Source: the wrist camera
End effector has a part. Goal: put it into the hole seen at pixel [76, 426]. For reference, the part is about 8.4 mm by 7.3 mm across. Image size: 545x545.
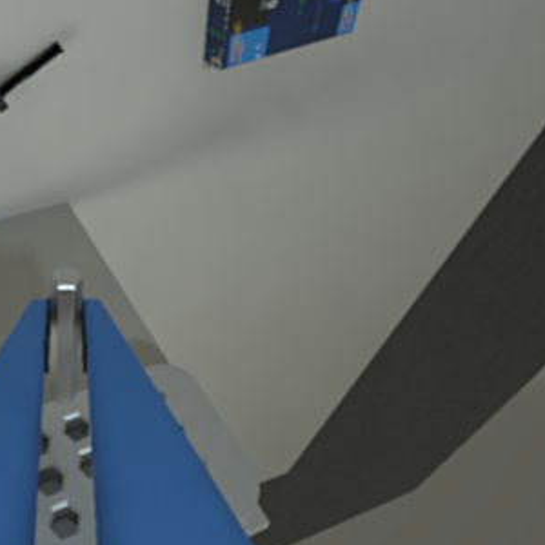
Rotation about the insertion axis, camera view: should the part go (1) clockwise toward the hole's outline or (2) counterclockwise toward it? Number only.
2
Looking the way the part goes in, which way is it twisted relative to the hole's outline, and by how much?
Clockwise, 21°
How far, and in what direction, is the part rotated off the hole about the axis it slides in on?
21 degrees clockwise
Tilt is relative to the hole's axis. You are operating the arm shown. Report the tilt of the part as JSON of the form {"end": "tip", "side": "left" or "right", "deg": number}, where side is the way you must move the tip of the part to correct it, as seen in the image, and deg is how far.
{"end": "tip", "side": "right", "deg": 2}
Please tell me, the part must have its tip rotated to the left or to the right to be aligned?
To the right.
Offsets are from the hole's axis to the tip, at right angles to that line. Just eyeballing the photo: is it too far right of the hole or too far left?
It's too far left.
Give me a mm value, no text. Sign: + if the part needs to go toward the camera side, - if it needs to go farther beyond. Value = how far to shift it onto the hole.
3
